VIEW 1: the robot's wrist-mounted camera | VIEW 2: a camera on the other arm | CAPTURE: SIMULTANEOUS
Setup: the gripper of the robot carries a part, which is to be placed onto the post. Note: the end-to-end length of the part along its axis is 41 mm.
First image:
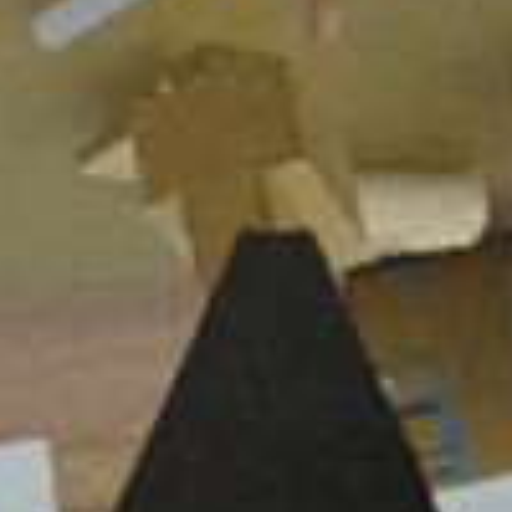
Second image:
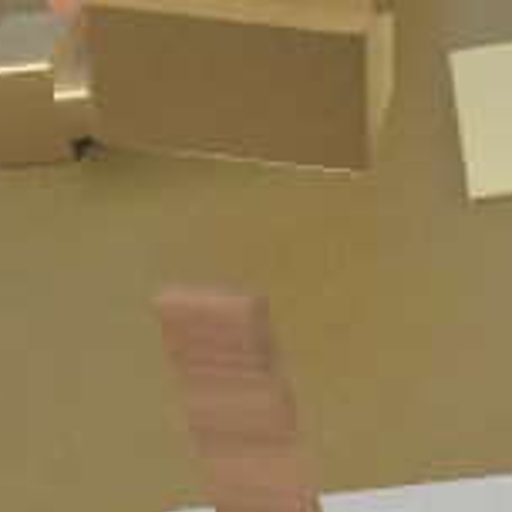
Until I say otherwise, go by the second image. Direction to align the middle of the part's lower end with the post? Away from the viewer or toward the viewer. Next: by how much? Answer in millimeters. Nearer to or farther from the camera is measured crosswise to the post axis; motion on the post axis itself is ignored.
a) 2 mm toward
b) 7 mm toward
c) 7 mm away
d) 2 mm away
b

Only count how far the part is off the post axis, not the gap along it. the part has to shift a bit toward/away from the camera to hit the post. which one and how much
toward, 7 mm

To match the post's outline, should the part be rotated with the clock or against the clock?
with

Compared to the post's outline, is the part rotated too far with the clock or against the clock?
against

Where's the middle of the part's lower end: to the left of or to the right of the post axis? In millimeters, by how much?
Right, 6 mm

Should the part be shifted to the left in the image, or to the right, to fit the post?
It should be shifted to the left.

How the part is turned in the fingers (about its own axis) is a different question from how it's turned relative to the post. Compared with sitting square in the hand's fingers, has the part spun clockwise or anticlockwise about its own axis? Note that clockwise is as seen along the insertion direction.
Anticlockwise

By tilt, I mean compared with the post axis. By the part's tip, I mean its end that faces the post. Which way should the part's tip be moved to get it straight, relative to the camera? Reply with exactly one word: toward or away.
toward

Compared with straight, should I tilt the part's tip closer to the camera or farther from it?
Closer to the camera.

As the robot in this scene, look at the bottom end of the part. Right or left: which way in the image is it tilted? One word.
left

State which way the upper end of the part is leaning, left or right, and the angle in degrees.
Right, 10 degrees
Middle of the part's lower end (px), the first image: (242, 133)
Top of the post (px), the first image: (325, 27)
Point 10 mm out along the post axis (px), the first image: (346, 130)
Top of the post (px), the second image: (206, 289)
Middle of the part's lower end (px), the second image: (247, 114)
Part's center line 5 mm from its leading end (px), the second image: (243, 49)
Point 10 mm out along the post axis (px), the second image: (169, 157)
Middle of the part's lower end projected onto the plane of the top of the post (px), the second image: (278, 235)
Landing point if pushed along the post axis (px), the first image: (226, 35)
